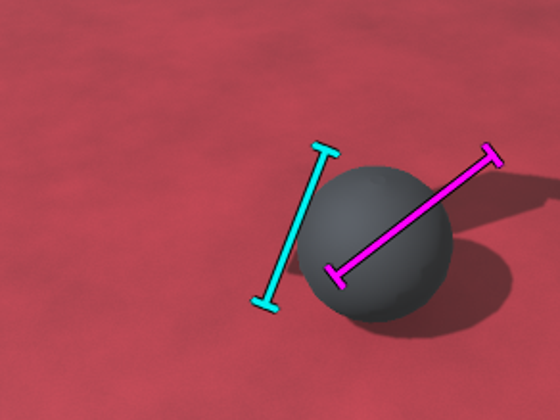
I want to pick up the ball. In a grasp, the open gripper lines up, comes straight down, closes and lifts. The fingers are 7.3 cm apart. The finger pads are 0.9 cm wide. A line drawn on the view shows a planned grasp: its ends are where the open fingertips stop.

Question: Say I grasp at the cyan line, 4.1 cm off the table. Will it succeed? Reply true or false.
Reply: false
